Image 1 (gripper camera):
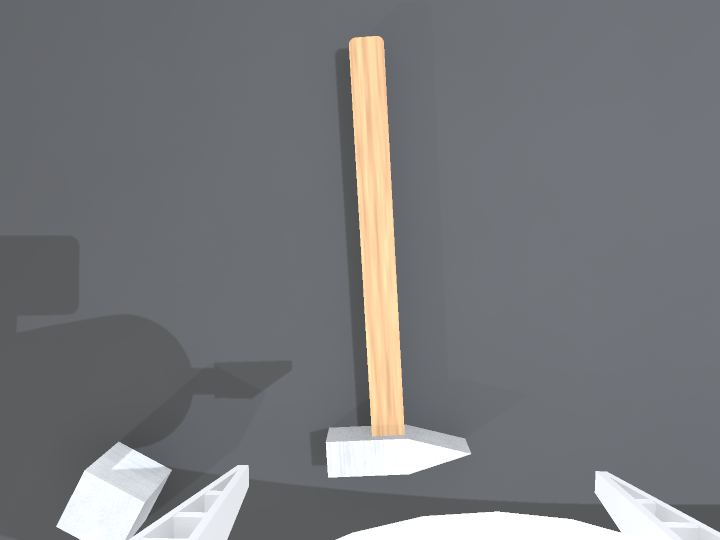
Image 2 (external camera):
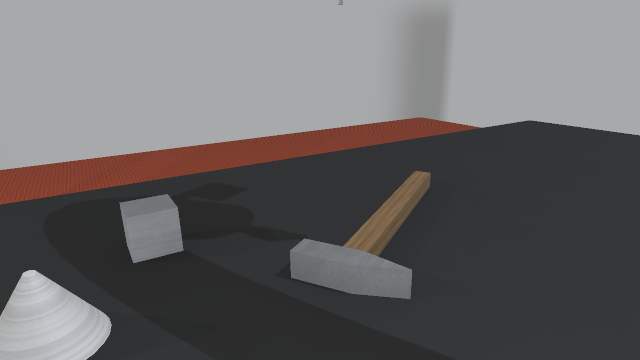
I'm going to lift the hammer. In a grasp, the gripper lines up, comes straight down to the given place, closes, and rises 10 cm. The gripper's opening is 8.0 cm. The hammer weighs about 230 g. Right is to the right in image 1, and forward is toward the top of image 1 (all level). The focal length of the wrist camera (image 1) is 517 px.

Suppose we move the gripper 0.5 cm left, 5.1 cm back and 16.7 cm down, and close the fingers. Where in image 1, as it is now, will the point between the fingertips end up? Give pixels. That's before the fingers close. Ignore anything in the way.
[385, 419]

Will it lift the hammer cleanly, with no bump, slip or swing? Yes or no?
Yes

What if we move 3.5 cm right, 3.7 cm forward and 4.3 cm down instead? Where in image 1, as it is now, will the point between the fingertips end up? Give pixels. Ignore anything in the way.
[523, 295]

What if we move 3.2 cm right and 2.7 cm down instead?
[525, 433]

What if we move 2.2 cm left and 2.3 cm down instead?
[334, 436]

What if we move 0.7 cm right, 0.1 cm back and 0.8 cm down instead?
[444, 466]
